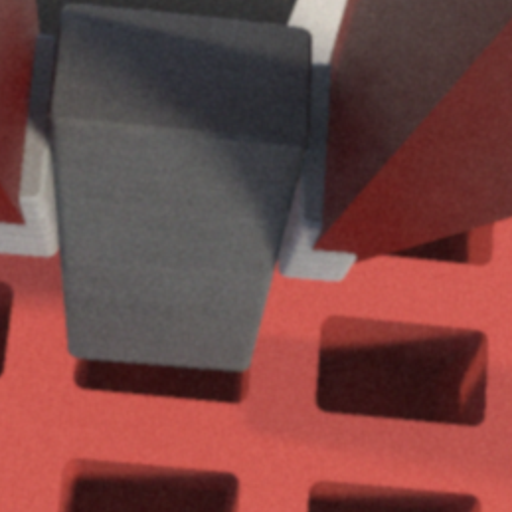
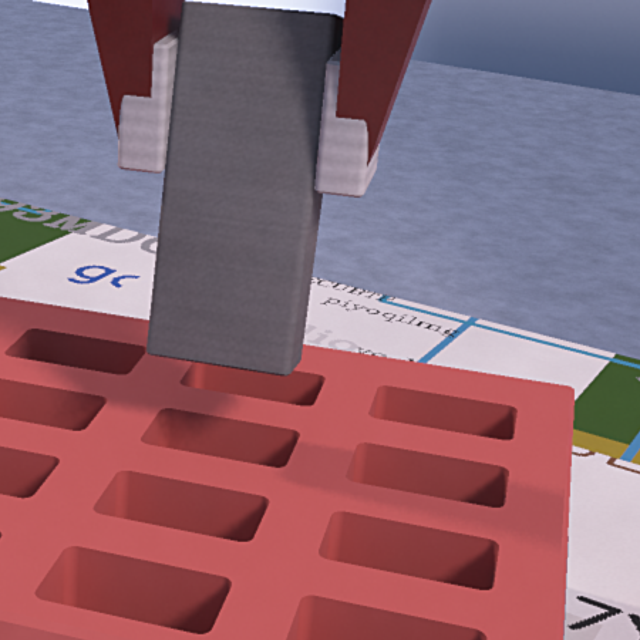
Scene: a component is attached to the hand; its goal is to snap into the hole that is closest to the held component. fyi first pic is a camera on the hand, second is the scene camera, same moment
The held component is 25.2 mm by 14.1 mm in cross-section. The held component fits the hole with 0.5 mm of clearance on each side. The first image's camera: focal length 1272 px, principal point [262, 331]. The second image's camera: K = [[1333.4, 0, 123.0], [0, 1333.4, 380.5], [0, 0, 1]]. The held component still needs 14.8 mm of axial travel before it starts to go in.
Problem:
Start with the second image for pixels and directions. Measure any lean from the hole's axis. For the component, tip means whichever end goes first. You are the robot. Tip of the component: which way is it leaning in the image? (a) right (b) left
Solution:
b
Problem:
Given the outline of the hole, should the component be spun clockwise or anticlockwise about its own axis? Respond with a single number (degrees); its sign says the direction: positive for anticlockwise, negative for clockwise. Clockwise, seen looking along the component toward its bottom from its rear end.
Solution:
-1.0
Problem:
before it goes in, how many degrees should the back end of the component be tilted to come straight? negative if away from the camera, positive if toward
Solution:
+11.6°
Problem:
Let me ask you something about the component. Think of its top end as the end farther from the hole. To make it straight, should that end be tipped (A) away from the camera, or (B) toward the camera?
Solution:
B
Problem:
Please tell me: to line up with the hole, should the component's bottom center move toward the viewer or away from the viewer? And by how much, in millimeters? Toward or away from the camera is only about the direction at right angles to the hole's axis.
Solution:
1 mm toward
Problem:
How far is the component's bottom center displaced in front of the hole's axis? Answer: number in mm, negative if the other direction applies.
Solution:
-1
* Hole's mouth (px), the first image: [164, 347]
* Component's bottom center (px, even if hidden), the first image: [162, 318]
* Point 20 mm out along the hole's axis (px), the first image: [167, 319]
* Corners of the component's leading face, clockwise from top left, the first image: [79, 269], [251, 283], [247, 369], [69, 355]
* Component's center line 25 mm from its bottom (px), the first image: [169, 234]
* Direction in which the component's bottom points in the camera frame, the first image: [-0.11, 0.40, 0.91]
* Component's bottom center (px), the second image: [224, 358]
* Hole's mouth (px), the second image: [220, 436]
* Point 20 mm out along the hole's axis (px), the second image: [228, 333]
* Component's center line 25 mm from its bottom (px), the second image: [240, 215]
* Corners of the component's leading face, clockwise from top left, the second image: [146, 354], [166, 341], [299, 361], [286, 376]
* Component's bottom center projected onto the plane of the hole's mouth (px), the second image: [218, 433]
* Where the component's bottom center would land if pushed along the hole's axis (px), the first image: [160, 339]
